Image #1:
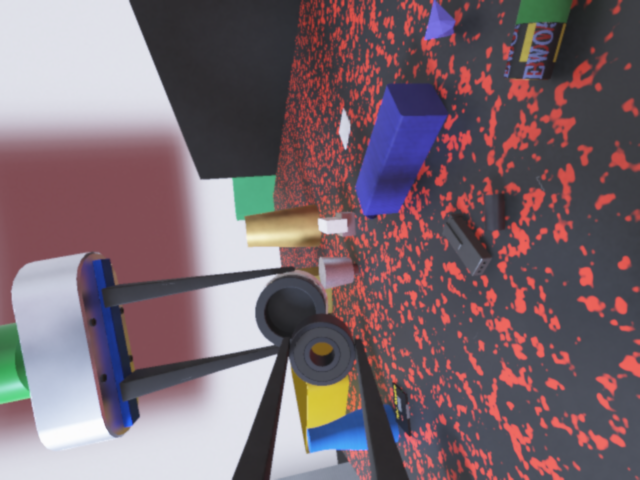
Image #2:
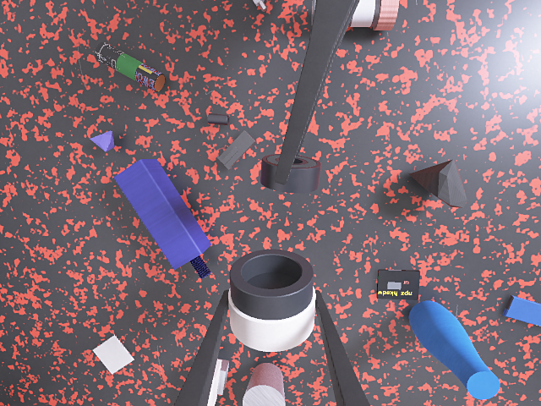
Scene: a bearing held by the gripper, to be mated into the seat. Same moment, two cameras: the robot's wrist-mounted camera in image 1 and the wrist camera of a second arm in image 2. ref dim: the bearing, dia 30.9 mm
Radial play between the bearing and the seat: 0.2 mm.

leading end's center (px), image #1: (322, 343)
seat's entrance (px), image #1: (290, 312)
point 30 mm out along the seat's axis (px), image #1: (285, 325)
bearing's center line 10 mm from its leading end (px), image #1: (322, 352)
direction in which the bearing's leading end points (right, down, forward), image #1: [0.01, -0.10, 1.00]
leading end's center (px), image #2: (289, 183)
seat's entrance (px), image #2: (271, 269)
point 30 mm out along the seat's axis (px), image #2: (270, 217)
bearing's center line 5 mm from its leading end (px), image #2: (290, 174)
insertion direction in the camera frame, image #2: [0.01, 0.94, 0.35]
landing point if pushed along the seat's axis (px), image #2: (288, 251)
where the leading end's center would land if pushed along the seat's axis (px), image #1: (322, 323)
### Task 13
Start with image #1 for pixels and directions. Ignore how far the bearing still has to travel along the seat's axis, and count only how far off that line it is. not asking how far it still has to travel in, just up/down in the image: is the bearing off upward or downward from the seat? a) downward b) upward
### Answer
a
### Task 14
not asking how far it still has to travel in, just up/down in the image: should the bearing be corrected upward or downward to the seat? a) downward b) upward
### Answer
b
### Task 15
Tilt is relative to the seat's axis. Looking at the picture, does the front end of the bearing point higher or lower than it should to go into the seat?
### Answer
higher
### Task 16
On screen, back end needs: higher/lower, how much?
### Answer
Higher, 5°
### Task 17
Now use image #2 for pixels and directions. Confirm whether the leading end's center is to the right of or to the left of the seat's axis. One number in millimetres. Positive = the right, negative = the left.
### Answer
9.3
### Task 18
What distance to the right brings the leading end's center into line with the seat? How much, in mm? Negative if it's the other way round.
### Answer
-9.3
